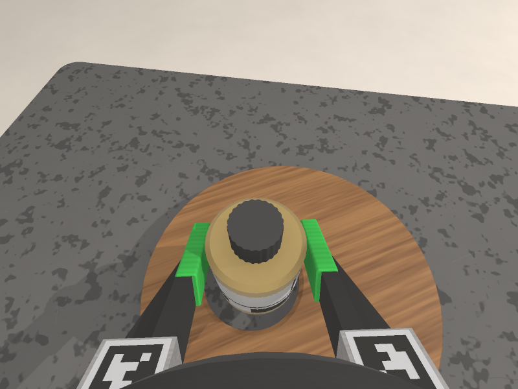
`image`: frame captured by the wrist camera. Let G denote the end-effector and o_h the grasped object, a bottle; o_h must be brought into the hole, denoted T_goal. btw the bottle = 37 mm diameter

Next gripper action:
It's lined up and straight, so slide it straight in.
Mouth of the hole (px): [251, 277]
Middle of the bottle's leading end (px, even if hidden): [257, 274]
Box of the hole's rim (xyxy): [203, 233, 299, 330]
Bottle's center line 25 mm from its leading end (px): [256, 256]
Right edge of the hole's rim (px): [299, 274]
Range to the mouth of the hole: 14.4 cm
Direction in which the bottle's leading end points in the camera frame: [0.00, 0.53, 0.85]
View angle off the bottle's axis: 17°
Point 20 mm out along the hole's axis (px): [250, 264]
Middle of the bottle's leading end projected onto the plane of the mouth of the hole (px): [257, 274]
